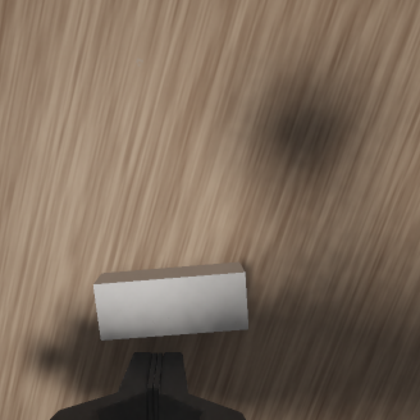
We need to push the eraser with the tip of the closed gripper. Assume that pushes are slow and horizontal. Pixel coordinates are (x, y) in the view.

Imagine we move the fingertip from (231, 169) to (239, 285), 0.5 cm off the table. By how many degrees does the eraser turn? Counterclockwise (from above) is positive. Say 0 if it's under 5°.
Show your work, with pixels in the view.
In the view, it goes mostly down.
The center of mass is at (172, 300).
The push's line passes right of the center of mass.
Pushing down, right of the center of mass, turns it clockwise.
Answer: -23
